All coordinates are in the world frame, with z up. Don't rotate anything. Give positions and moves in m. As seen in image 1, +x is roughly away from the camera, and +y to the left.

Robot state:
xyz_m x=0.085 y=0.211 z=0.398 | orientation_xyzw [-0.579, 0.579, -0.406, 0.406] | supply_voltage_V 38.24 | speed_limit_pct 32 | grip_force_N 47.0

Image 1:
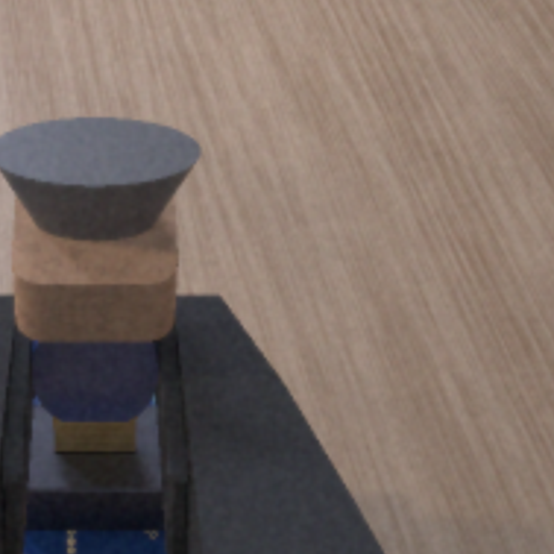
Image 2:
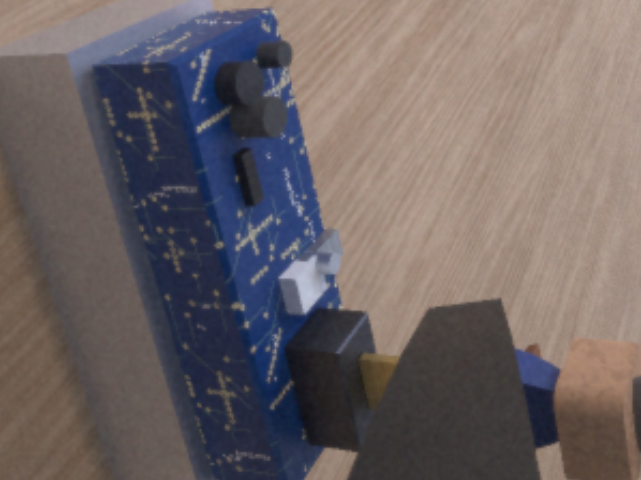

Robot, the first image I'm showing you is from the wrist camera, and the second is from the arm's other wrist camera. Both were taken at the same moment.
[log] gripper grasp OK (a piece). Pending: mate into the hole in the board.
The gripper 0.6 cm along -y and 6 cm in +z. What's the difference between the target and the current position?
x=0.000 y=-0.006 z=0.060
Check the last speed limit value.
32%
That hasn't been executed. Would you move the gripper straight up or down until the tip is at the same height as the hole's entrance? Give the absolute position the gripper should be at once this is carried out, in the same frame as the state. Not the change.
x=0.085 y=0.211 z=0.398
